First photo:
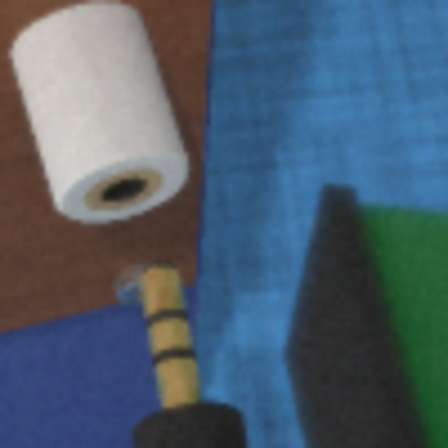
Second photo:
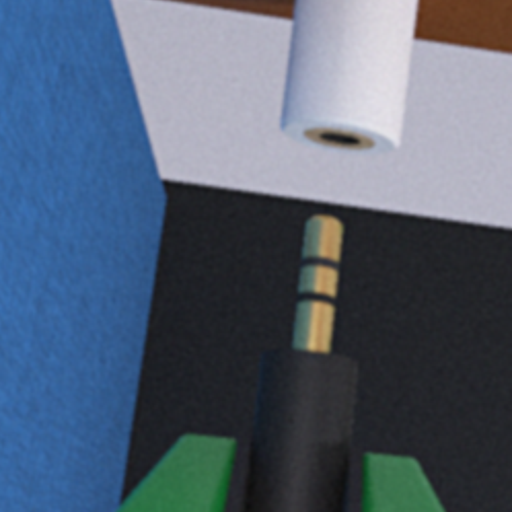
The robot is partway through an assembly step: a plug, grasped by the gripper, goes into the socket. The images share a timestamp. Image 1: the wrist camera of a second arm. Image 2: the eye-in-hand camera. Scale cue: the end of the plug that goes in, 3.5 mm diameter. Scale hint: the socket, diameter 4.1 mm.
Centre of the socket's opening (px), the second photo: (339, 138)
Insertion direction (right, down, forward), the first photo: [-0.25, -0.85, 0.45]
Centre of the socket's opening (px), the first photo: (123, 189)
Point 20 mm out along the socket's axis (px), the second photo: (314, 342)

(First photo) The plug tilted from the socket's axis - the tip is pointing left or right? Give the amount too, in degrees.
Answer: Right, 6°

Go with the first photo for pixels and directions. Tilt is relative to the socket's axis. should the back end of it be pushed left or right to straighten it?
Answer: right
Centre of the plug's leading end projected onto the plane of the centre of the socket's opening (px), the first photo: (132, 190)

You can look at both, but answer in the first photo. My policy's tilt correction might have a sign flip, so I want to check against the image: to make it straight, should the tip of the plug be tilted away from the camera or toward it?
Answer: The tip should be tilted toward the camera.
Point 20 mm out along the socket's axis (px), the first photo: (190, 402)
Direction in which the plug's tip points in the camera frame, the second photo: [0.09, -0.99, 0.15]
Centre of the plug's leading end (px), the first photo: (158, 272)
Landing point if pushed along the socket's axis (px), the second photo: (334, 140)
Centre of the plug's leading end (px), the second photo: (325, 219)
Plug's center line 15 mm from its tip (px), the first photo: (189, 437)
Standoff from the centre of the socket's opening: 7.9 mm
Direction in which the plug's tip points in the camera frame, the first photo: [-0.15, -0.87, 0.48]
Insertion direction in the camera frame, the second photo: [0.12, -0.99, 0.04]
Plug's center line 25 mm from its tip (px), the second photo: (297, 473)
